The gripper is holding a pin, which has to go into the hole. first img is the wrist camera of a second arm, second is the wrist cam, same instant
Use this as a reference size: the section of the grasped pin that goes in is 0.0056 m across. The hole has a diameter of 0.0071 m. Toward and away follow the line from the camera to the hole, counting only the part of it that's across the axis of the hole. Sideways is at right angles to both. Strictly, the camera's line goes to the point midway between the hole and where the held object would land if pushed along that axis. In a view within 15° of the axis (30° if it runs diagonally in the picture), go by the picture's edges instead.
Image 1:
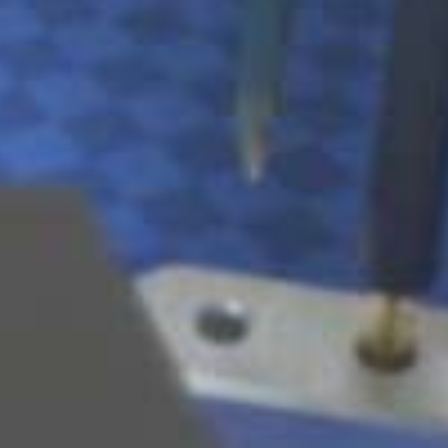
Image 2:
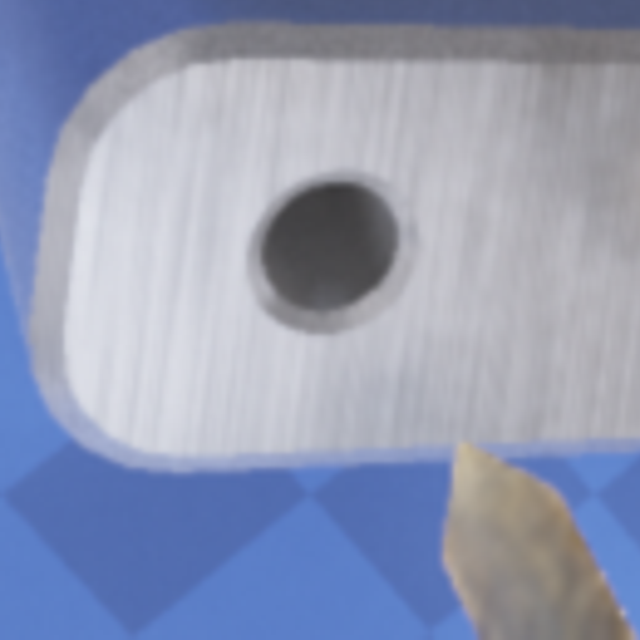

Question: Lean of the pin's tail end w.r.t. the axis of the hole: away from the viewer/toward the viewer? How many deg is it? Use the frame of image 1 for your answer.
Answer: toward, 2 degrees
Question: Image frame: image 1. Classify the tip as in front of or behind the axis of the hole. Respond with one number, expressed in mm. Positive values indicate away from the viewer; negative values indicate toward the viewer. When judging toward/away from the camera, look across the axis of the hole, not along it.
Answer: -0.6
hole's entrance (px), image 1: [224, 322]
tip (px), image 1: [251, 178]
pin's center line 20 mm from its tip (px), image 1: [265, 50]
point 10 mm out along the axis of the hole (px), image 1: [230, 263]
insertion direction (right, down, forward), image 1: [-0.07, 0.89, 0.45]
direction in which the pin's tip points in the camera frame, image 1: [-0.07, 0.87, 0.49]
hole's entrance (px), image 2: [334, 252]
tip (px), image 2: [464, 450]
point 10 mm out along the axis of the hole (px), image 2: [370, 324]
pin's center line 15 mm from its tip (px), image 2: [545, 613]
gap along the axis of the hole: 24.3 mm
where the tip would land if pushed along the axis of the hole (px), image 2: [364, 260]
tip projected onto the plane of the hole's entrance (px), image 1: [236, 327]
